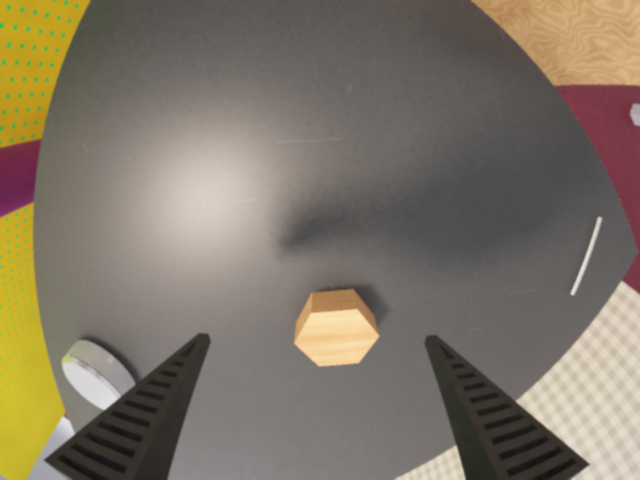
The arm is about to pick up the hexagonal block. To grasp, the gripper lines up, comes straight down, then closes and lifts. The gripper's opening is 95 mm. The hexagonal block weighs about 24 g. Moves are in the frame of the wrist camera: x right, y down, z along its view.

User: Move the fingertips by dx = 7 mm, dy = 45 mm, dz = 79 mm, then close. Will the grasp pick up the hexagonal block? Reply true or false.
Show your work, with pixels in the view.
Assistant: Open fingertips: (264, 359) and (392, 359)
Their height above the table: 8 mm
Way in: clear.
Between the pads: nothing. They close 8 mm to the side of it.
Answer: false

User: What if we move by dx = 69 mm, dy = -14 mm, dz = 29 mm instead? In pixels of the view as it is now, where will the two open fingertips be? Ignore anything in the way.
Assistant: (360, 297) and (509, 290)

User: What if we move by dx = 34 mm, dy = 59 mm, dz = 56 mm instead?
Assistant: (297, 392) and (433, 385)
